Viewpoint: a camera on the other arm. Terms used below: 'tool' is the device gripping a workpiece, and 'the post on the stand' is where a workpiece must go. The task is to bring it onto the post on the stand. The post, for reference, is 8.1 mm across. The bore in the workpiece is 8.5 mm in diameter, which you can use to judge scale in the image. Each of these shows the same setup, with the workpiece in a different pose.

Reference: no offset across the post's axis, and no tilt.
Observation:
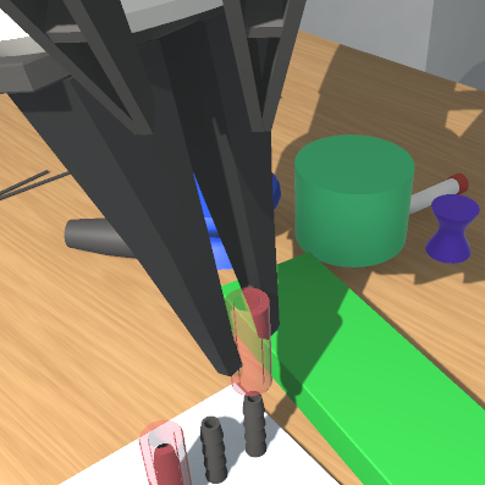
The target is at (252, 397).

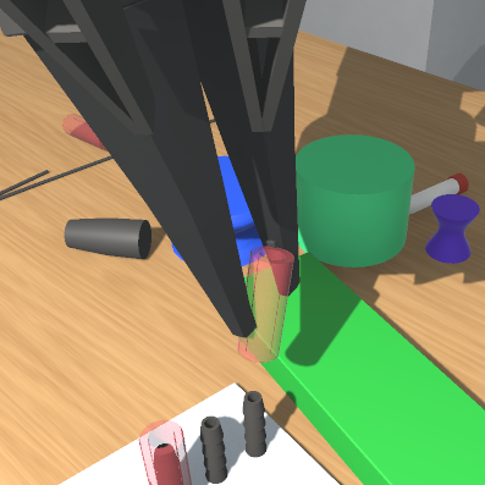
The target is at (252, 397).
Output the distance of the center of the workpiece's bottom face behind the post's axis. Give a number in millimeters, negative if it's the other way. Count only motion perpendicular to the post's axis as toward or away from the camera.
4.0
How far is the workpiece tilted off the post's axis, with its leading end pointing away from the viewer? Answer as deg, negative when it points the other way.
-14
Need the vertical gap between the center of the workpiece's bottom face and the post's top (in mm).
18.0

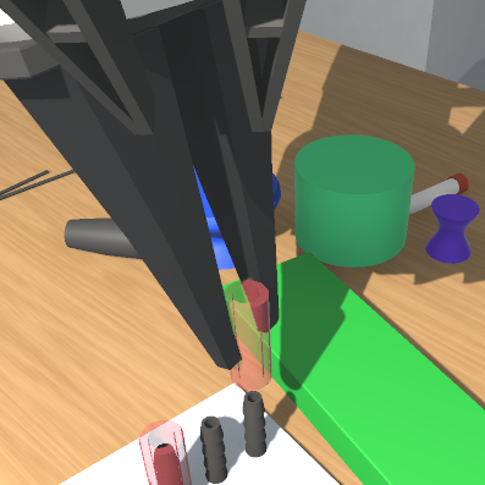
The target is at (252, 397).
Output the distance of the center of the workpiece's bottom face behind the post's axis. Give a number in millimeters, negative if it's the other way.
0.0
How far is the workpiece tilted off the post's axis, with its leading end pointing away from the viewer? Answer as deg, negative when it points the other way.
0
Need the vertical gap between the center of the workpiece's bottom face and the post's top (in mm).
11.2

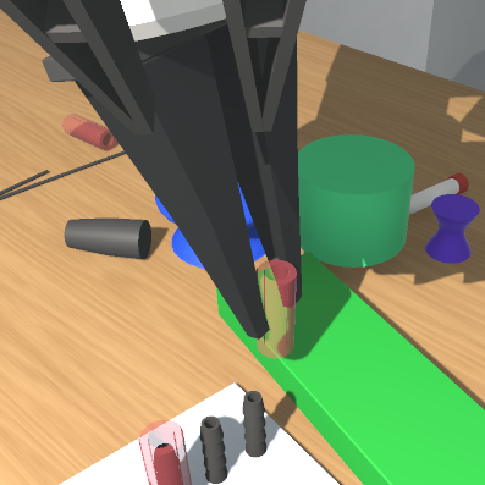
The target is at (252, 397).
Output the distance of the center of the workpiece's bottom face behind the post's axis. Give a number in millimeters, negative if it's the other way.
24.9
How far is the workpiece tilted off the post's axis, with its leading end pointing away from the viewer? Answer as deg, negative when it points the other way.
2
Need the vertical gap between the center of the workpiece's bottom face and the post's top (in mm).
0.4

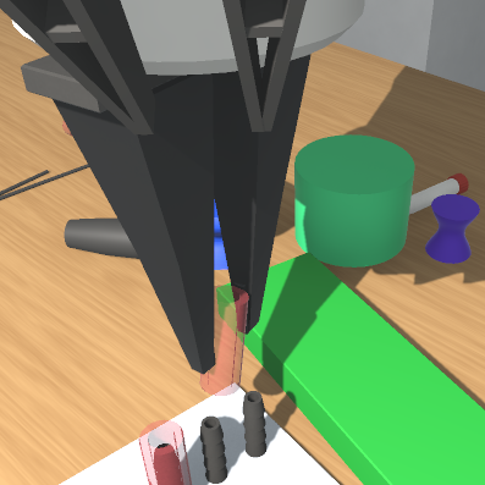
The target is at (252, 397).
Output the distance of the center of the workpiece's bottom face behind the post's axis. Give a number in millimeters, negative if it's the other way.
4.5
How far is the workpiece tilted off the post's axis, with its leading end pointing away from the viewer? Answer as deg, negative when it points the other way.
-9
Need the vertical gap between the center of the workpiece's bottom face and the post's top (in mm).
3.7

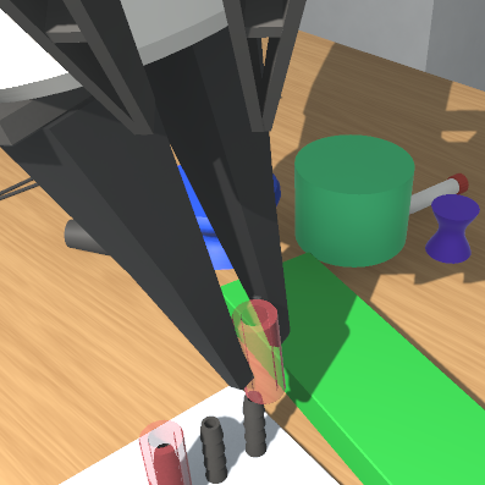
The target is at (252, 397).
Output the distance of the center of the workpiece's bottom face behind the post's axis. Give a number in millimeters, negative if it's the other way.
-3.0
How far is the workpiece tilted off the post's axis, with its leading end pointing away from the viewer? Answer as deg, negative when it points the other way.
5
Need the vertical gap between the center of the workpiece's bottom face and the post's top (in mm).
7.8

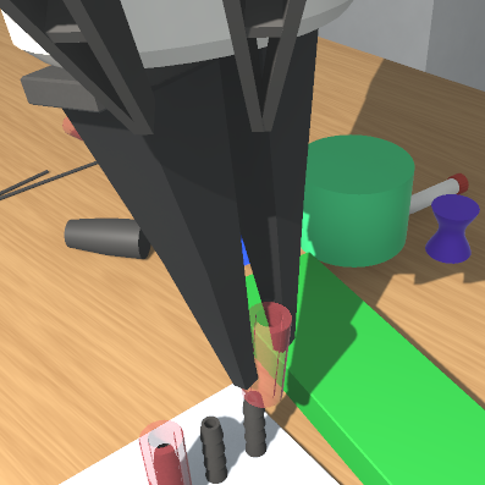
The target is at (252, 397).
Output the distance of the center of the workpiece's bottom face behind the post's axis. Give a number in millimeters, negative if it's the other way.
-2.7
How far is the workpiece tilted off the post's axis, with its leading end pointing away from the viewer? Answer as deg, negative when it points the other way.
3
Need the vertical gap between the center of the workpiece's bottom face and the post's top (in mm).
5.5

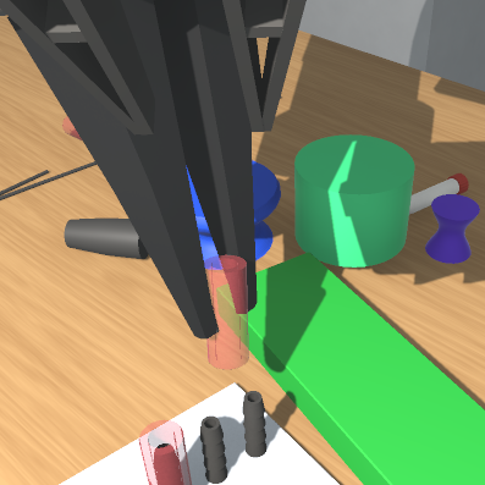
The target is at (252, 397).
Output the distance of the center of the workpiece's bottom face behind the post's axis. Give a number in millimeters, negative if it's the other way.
6.8
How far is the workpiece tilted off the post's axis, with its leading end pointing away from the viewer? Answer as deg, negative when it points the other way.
-13
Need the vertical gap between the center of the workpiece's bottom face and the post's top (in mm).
13.1
